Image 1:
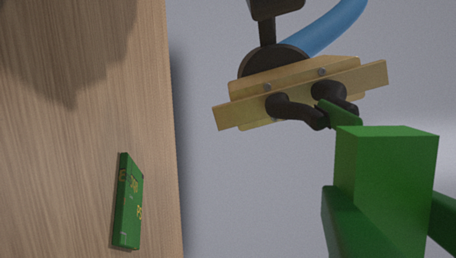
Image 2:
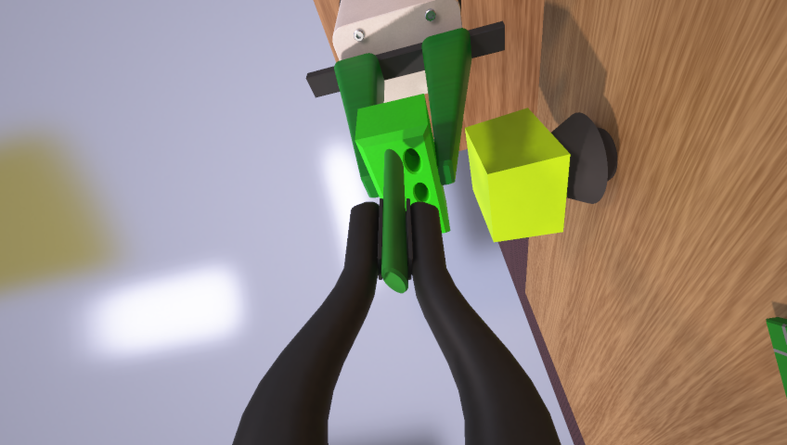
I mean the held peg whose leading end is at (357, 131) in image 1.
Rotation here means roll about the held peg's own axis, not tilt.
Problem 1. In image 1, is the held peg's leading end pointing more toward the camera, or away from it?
toward
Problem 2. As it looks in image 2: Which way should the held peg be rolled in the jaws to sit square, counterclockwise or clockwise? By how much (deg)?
22° clockwise
